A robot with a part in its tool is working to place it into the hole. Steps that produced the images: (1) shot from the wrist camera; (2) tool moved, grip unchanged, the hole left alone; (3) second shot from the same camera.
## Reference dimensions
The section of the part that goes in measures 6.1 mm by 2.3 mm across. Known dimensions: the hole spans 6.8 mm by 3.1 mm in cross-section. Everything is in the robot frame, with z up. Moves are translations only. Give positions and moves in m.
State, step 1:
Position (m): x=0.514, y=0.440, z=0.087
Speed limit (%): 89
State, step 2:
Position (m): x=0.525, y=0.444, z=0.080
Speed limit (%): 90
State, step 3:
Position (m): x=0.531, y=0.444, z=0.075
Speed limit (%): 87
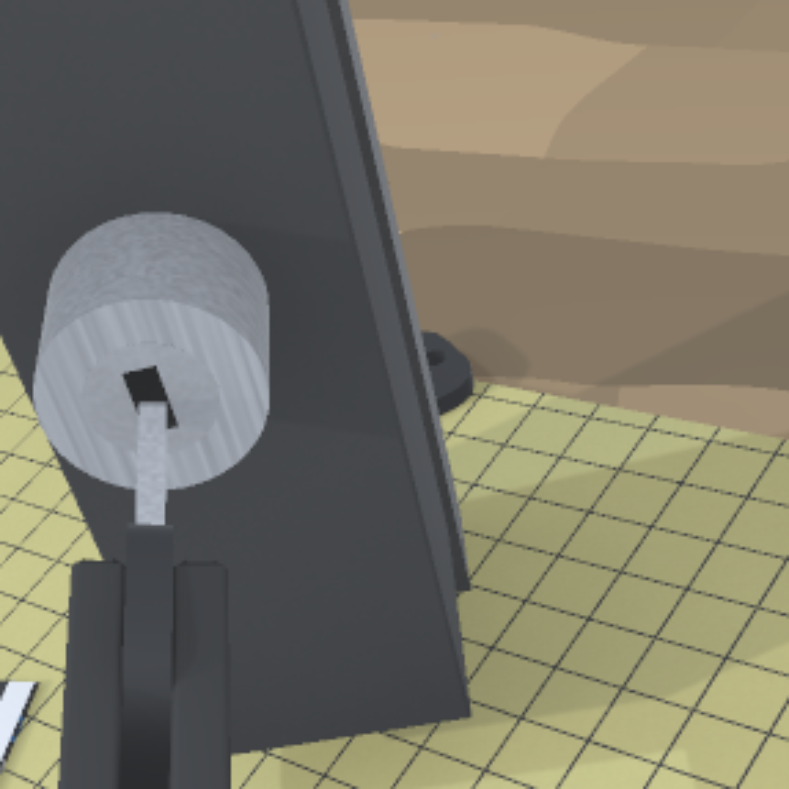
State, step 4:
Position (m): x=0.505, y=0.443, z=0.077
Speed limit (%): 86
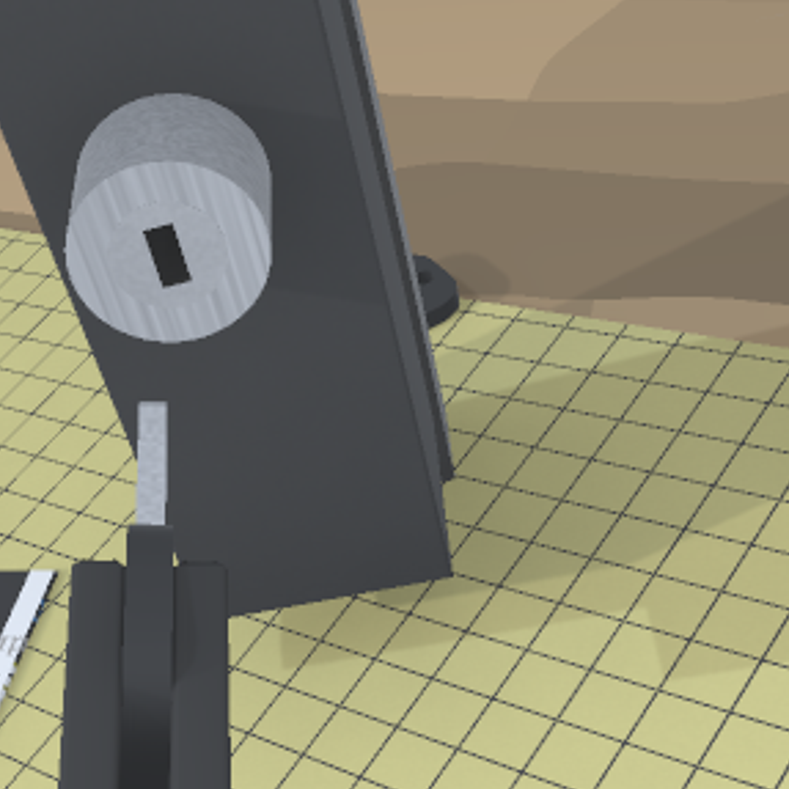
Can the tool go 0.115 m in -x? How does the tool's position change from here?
x=-0.115, y=0.000, z=0.000
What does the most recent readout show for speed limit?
86%
